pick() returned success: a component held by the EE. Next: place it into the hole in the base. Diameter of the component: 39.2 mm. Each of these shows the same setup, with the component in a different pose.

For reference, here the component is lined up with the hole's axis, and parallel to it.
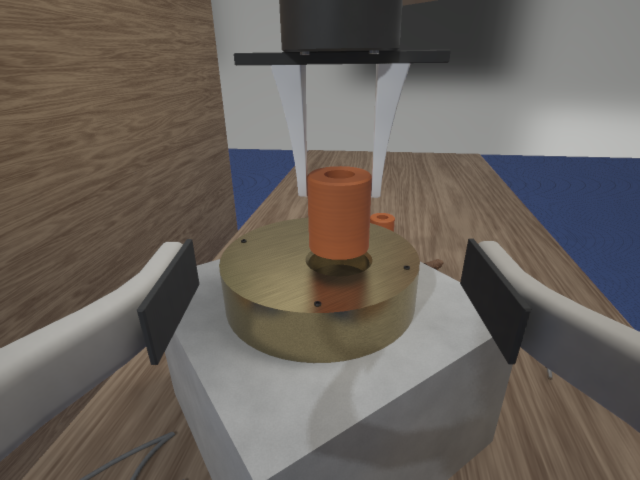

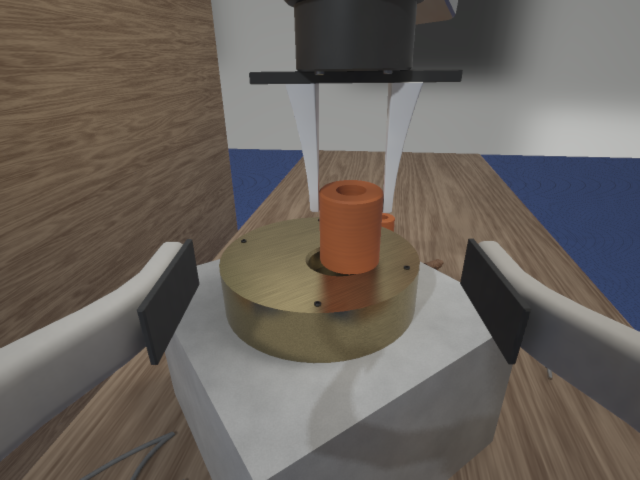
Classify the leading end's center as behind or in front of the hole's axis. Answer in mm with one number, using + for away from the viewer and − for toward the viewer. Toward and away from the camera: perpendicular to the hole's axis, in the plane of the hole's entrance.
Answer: 0
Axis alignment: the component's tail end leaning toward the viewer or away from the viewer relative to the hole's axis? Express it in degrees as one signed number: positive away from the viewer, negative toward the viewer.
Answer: -3
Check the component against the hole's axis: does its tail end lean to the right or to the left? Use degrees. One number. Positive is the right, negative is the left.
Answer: 0
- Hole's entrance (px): [338, 259]
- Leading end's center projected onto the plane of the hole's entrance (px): [349, 259]
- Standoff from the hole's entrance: 1 mm

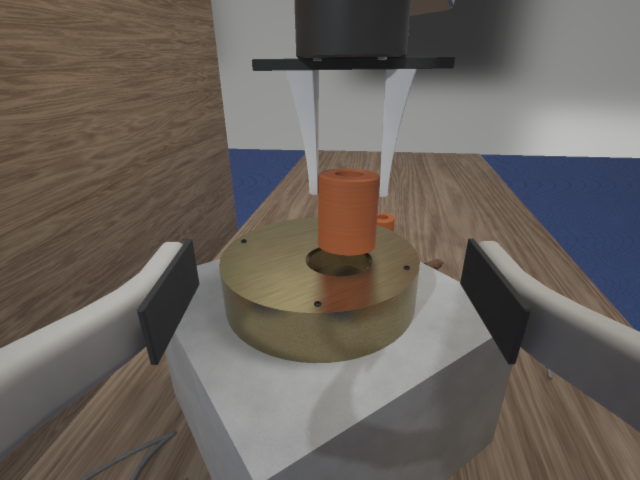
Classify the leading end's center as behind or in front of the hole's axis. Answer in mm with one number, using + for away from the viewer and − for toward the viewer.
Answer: 9
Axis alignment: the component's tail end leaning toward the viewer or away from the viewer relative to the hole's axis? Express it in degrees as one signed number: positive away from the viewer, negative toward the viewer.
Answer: 5
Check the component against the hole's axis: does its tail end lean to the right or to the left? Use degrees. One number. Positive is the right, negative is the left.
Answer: 1
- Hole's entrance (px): [338, 259]
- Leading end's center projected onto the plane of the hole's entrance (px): [346, 253]
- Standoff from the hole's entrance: 7 mm
